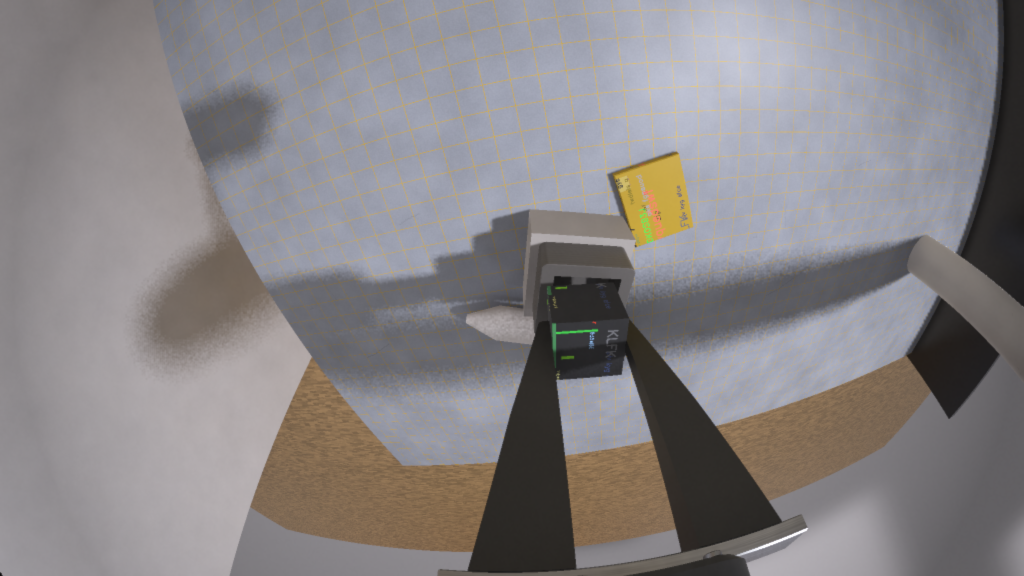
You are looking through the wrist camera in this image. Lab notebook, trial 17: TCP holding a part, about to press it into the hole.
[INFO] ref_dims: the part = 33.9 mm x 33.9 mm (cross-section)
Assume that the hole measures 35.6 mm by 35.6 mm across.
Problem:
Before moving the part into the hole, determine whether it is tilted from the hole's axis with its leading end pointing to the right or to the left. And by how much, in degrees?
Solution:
1° left

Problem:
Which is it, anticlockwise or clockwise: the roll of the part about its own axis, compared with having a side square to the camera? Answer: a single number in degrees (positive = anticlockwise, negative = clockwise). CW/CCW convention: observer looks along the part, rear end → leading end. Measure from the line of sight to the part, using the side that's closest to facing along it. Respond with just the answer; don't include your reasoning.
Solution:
-13

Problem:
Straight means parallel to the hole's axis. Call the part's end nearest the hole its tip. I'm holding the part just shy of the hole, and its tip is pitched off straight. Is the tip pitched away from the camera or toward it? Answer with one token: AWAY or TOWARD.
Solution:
AWAY

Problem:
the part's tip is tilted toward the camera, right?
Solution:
no

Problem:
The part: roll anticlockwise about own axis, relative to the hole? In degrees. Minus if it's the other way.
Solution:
+7

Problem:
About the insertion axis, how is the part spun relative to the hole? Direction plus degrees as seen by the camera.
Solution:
CCW 7°
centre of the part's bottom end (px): [579, 312]
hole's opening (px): [582, 304]
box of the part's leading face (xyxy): [546, 282, 613, 339]
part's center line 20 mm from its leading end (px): [585, 335]
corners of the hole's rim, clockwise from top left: [554, 275], [621, 279], [607, 329], [546, 327]
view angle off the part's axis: 35°
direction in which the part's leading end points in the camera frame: [0.00, -0.49, 0.87]
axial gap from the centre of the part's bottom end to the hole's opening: 5 mm
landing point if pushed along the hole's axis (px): [578, 305]
